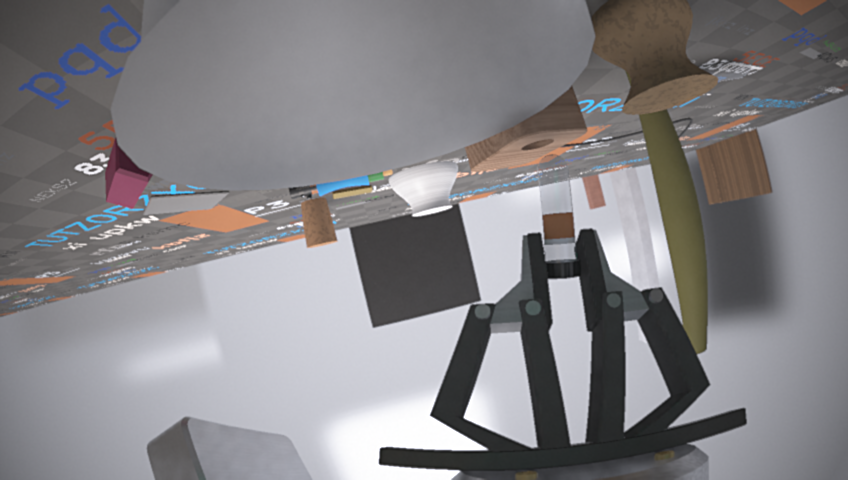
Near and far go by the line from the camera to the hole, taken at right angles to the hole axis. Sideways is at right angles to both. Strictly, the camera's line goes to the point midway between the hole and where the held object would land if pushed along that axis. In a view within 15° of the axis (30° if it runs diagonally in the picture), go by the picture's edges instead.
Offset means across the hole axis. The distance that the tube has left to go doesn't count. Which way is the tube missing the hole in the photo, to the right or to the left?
It's missing it to the right.
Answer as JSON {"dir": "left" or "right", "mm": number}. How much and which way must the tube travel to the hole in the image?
{"dir": "left", "mm": 3.8}
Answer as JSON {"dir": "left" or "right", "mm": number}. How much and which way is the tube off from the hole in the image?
{"dir": "right", "mm": 3.8}
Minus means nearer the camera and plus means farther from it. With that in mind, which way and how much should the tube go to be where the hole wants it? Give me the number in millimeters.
+15.1 mm
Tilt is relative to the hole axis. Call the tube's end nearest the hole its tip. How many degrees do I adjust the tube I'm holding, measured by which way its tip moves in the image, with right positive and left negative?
-9°
